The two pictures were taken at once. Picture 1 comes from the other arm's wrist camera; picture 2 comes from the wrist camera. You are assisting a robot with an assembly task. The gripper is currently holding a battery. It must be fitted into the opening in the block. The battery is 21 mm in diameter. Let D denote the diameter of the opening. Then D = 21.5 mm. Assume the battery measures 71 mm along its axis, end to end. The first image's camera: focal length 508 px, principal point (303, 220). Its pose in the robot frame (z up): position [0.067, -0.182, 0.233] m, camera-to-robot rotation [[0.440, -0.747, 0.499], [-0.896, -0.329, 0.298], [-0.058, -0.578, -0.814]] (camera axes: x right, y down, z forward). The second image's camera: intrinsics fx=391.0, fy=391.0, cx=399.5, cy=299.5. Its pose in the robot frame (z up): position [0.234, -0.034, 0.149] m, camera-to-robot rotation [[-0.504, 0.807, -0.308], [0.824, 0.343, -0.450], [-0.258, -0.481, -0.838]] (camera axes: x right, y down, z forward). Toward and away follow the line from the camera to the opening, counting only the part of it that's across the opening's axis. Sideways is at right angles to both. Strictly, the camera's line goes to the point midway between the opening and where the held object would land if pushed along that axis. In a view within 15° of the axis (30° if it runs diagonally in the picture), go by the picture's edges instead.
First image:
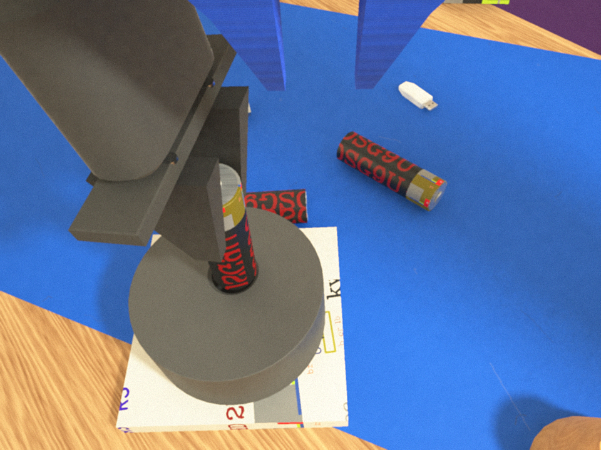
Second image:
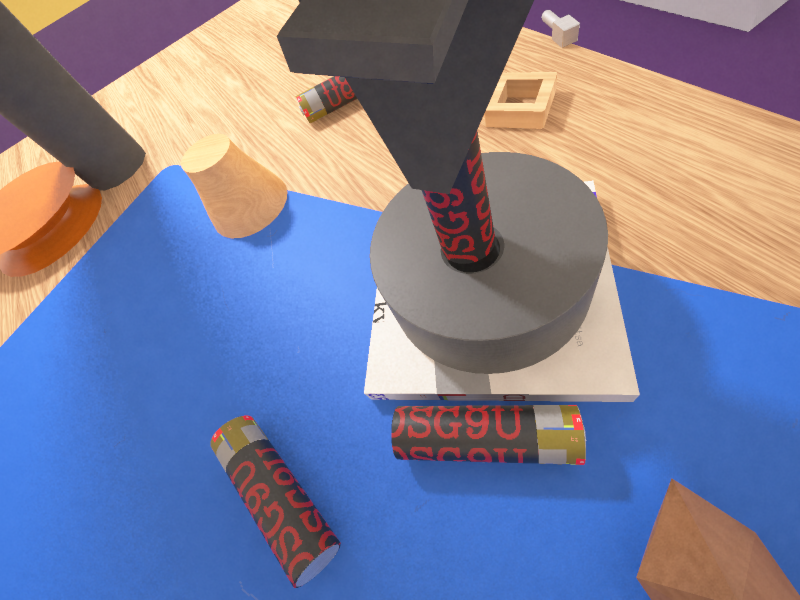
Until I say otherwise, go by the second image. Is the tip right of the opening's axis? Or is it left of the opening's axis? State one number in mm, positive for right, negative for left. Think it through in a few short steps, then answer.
Tip at (468, 243), opening at (471, 247)
Gap along the axis ≈ 2.5 mm
Pushed straight in, it lands at (468, 246)
Its miss has a component of 2.9 px left
Scale that way ≈ 2.58 px/mm
Offset = 2.9 / 2.58 = 1.1 mm
Answer: -1.1
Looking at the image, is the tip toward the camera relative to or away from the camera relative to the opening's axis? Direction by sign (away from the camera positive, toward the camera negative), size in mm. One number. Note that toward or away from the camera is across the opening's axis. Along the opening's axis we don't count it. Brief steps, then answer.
The second image: tip at (468, 243), opening at (471, 247)
The first image: tip at (234, 269), opening at (233, 271)
Let g be the gap along the axis, d the offset away from the second image's camera, and s the offset to the right in the second image
s ≈ -1.1 mm
In the second image it looks 1.9 mm out along the axis: 0.6 g + 0.8 d = 1.9
In the first image it looks 0.7 mm out along the axis: 0.52 g - 0.83 d + 0.18 s = 0.7
Solving: g = 2.5 mm, d = 0.5 mm
Answer: 0.5
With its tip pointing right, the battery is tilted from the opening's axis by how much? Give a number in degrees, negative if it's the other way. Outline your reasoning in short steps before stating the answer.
Tip at (468, 243)
20 mm back along its center line: (458, 205)
If it were straight, that would be at (461, 208)
The difference has a component of 2.5 px left
At about 2.92 px/mm, that's 2.5 / 2.92 = 0.9 mm
Its top leans asin(0.9 / 20) = 3° that way, so its tip points right
Answer: 3
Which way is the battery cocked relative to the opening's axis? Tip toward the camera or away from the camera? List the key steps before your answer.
Tip at (468, 243)
20 mm back along its center line: (458, 205)
If it were straight, that would be at (461, 208)
The difference has a component of 3.6 px away from the camera
At about 2.15 px/mm, that's 3.6 / 2.15 = 1.7 mm
Its top leans asin(1.7 / 20) = 5° that way, so its tip points toward the camera
Answer: toward
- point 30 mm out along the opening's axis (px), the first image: (221, 237)
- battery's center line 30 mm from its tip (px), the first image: (226, 239)
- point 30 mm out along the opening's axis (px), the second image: (462, 193)
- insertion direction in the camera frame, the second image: [0.26, 0.48, 0.84]
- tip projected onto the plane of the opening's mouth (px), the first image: (235, 272)
